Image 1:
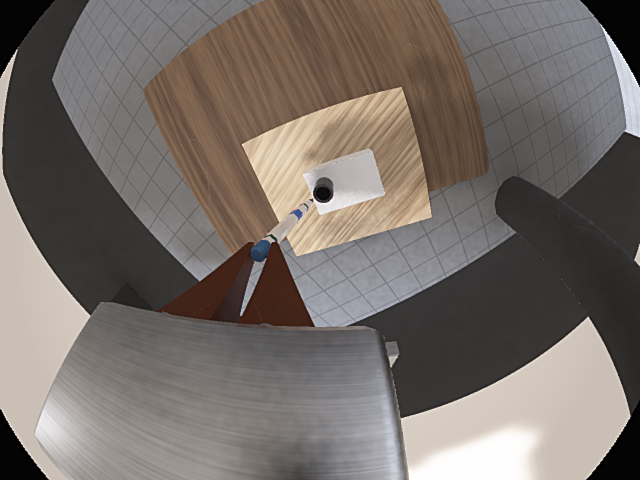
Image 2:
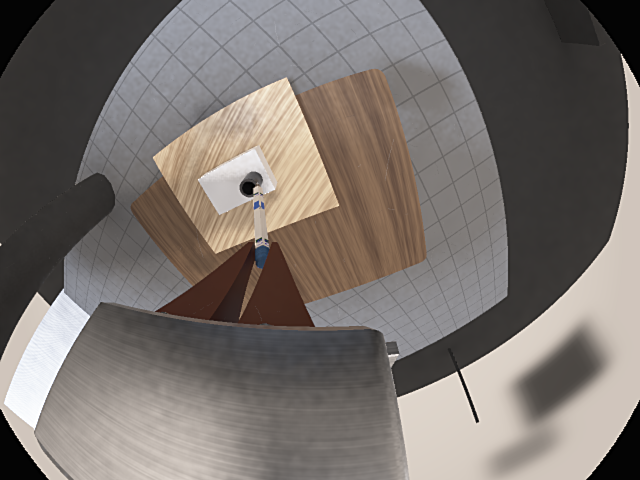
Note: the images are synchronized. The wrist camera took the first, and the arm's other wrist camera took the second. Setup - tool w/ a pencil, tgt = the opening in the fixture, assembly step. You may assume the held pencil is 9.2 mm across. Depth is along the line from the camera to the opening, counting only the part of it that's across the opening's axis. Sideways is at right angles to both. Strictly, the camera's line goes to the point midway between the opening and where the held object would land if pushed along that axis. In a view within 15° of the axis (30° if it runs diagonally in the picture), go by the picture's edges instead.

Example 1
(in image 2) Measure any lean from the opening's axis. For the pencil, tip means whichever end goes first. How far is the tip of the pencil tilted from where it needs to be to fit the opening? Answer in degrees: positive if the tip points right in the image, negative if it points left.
-12°

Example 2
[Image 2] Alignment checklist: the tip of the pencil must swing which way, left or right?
right

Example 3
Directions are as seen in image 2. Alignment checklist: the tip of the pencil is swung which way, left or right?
left

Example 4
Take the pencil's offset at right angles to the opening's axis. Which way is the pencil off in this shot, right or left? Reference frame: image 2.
It's off to the right.

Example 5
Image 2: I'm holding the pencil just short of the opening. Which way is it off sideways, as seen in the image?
Right.

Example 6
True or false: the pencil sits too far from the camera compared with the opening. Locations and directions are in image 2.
False
